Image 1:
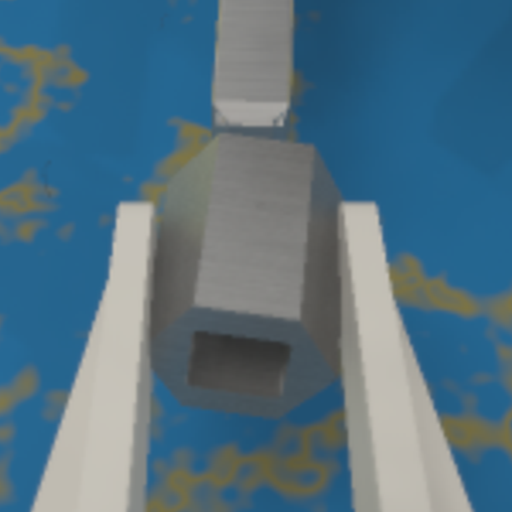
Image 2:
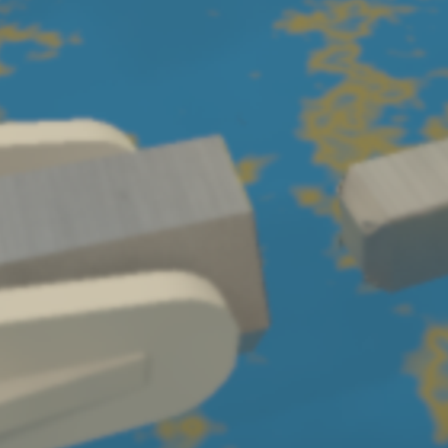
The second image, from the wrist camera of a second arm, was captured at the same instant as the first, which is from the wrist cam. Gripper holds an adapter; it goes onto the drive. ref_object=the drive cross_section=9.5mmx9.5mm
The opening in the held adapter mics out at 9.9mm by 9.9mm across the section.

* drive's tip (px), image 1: (249, 141)
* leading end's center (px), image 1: (258, 192)
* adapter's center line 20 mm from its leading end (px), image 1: (241, 335)
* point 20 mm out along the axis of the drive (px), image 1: (242, 273)
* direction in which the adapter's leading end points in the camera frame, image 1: [0.10, -0.77, 0.63]
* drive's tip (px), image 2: (351, 234)
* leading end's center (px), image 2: (239, 244)
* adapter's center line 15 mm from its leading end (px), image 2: (72, 281)
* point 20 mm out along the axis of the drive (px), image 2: (148, 294)
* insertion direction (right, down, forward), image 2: [0.92, -0.26, 0.28]
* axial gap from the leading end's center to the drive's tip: 11.4 mm
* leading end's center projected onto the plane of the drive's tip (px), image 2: (356, 211)
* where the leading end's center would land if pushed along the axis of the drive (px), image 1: (261, 119)
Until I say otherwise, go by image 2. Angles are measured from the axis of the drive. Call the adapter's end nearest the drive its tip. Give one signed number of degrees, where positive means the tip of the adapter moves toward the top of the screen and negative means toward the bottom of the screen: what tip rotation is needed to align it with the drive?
4
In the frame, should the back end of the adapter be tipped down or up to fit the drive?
down
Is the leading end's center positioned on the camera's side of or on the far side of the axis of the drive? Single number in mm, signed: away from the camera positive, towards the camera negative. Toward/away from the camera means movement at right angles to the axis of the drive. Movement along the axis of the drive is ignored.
-3.7
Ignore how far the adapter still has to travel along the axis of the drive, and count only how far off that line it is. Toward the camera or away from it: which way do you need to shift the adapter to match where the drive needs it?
Away
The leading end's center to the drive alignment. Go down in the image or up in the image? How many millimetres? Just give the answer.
down, 2.0 mm
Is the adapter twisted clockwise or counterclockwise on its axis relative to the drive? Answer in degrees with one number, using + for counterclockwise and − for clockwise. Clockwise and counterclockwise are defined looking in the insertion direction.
-5
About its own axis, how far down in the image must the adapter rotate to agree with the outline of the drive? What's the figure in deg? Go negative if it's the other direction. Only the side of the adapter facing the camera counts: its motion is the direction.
-5
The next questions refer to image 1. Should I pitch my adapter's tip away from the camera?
No.
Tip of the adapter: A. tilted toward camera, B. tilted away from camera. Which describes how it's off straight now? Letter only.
B
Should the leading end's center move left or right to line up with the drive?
left
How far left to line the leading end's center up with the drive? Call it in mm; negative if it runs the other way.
1.3
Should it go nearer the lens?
No
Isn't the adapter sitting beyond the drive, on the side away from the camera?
No
